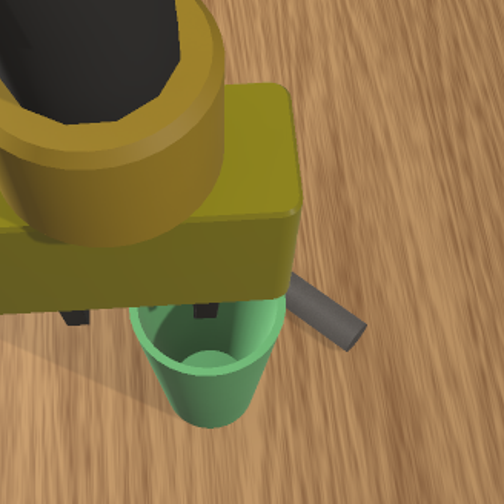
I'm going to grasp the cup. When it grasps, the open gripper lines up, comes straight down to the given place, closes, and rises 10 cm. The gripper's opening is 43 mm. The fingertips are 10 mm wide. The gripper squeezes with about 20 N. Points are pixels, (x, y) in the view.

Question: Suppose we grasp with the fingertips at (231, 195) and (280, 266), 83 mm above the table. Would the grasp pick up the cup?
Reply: No.
